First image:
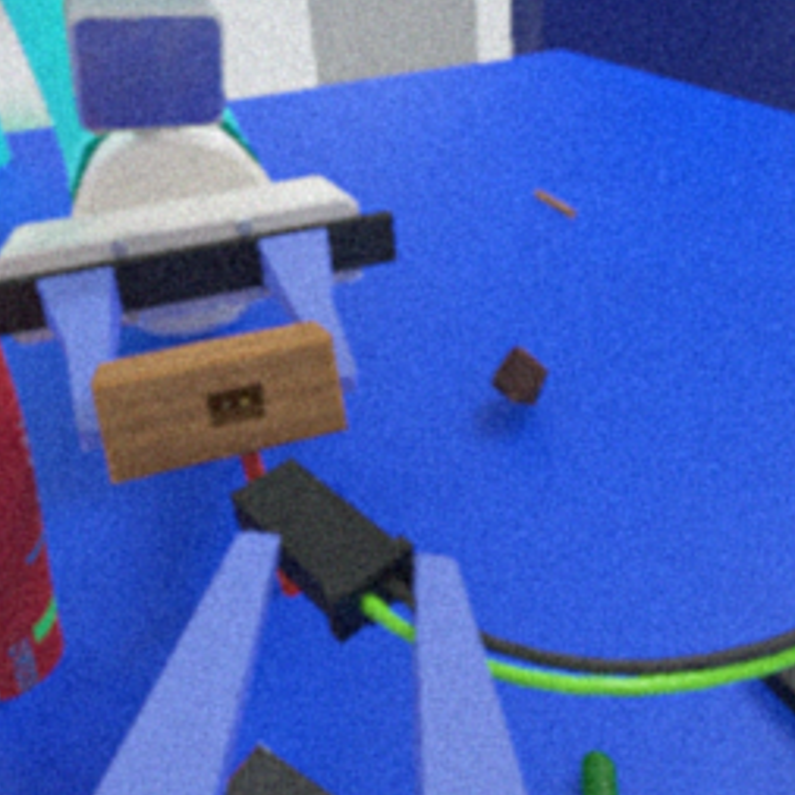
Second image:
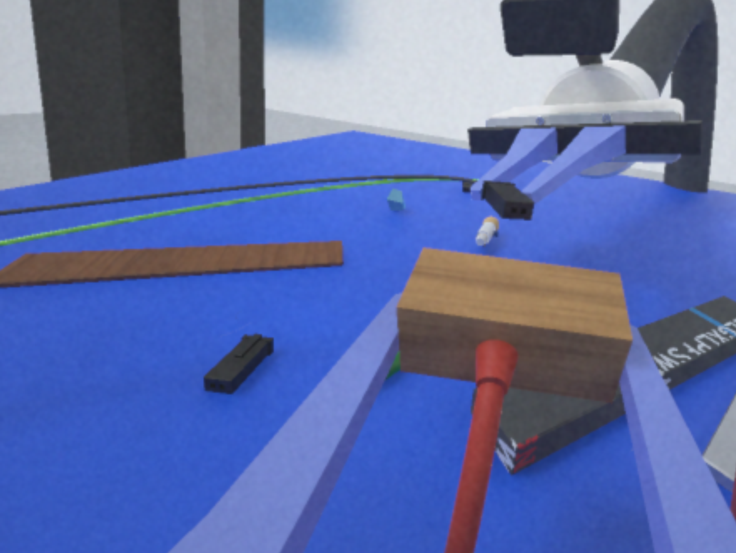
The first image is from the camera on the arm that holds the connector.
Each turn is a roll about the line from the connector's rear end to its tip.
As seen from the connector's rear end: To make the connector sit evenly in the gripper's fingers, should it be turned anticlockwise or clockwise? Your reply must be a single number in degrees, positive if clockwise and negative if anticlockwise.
+16
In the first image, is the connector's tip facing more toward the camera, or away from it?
Away
